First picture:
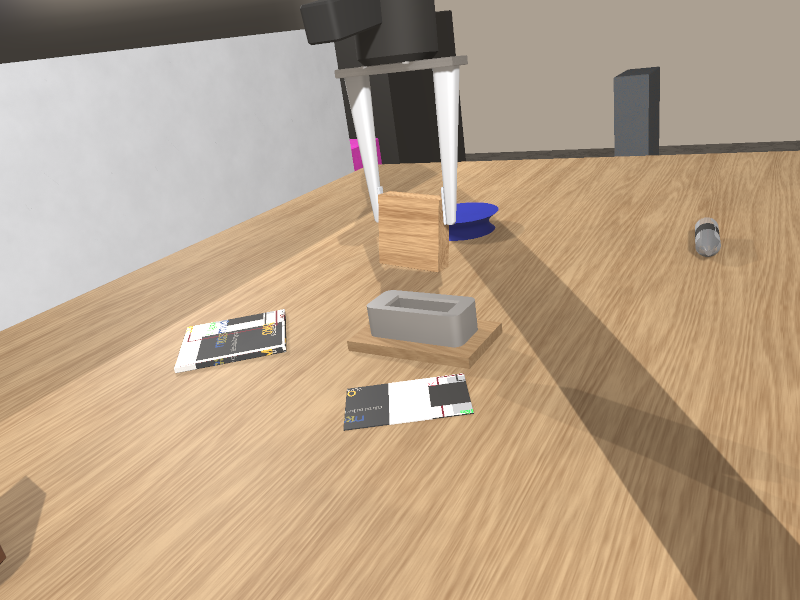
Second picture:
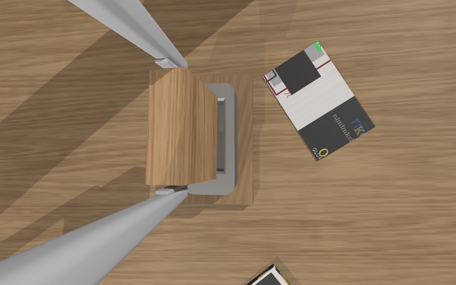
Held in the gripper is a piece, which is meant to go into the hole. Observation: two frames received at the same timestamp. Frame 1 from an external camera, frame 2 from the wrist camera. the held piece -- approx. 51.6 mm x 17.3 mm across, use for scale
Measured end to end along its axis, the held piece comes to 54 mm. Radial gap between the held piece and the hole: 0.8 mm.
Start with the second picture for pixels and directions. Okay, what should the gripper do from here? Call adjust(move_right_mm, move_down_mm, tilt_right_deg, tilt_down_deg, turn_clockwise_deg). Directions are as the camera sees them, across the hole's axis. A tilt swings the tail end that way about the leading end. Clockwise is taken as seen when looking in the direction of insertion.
adjust(-1.8, -1.7, 6, 5, 0)
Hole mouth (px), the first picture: x=421, y=303
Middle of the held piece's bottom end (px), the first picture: x=413, y=265
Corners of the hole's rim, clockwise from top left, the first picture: x=387, y=304, x=398, y=295, x=457, y=301, x=446, y=311
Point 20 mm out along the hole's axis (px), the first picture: x=418, y=279
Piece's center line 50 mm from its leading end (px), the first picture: x=413, y=200
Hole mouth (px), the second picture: x=210, y=136
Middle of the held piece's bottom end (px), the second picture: x=203, y=137
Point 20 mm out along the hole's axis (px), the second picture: x=205, y=135
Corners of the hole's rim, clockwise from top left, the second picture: x=198, y=100, x=223, y=100, x=223, y=171, x=198, y=171
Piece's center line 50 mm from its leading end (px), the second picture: x=168, y=126
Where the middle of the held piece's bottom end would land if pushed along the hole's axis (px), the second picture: x=213, y=138
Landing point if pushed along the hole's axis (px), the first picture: x=418, y=303

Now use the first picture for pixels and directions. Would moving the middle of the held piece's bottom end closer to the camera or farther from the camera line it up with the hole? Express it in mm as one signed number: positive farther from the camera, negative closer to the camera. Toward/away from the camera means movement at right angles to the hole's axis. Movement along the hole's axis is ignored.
1
